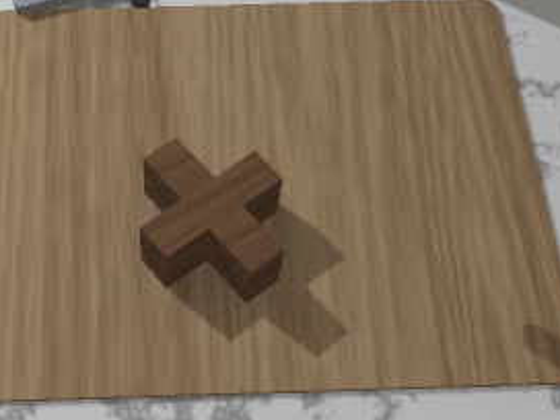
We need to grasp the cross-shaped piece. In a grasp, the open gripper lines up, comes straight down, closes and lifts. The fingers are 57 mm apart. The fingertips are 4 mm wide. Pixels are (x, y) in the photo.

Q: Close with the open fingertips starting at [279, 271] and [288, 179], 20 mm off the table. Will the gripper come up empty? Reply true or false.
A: true
